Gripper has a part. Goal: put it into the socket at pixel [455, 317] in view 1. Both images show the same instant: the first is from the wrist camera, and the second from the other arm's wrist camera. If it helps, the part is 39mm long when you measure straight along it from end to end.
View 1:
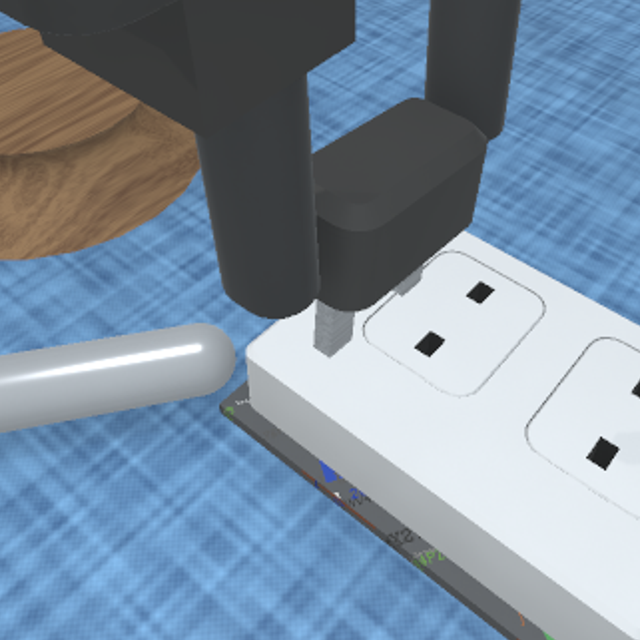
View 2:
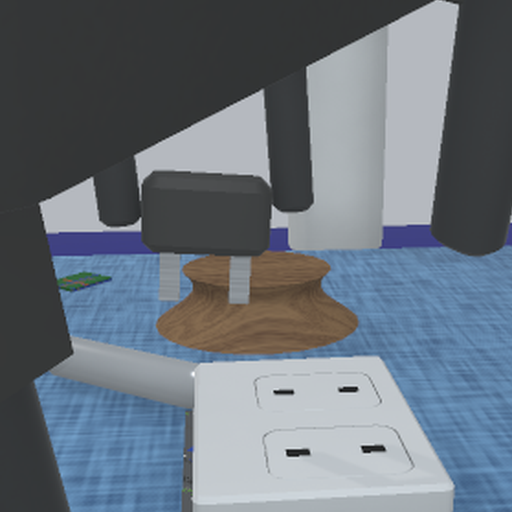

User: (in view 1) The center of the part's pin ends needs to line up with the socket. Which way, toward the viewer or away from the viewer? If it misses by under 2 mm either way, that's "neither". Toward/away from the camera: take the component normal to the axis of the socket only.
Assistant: away
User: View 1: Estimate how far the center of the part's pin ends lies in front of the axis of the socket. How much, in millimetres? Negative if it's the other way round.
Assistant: +31.2
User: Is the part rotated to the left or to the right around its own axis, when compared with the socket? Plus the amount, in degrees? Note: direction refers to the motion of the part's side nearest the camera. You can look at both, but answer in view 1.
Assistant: 0 degrees
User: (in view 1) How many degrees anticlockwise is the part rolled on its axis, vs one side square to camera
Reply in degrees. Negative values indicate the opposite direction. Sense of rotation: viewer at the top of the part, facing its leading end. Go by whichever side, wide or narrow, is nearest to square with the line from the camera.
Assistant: -34
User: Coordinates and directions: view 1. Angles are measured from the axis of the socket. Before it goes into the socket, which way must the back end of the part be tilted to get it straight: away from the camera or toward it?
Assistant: The back end must be tilted 4° toward the camera.
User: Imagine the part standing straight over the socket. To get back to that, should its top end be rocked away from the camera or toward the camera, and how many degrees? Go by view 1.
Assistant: Toward the camera, 4 degrees.
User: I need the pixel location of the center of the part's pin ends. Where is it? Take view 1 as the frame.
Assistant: (369, 314)
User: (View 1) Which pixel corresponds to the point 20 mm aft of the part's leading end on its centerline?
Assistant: (379, 235)
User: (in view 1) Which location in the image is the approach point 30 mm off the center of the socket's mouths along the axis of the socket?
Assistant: (470, 228)
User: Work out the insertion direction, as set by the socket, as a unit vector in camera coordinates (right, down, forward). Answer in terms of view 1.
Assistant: [-0.05, 0.76, 0.65]
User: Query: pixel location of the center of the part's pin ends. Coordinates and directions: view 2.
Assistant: (204, 301)
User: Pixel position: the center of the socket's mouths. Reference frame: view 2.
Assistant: (316, 390)
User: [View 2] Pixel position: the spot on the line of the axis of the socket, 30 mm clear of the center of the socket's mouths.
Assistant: (316, 305)
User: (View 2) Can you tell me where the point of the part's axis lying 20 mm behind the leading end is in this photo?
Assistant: (206, 239)
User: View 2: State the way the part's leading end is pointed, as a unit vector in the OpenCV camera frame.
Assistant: [-0.07, 0.93, 0.36]
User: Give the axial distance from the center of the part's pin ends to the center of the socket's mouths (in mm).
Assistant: 32.7
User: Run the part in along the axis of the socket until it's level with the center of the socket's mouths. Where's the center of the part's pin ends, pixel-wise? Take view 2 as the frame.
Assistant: (208, 396)
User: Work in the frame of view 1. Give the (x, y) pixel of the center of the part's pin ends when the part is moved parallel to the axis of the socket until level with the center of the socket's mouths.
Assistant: (363, 413)
